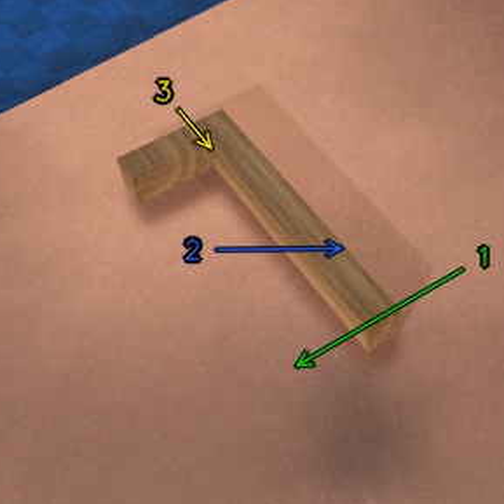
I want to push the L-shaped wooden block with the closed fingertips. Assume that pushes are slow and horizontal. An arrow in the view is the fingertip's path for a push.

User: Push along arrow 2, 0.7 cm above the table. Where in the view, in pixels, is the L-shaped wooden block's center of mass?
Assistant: (261, 207)

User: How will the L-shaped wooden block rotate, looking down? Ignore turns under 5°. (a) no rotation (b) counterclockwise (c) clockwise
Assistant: b
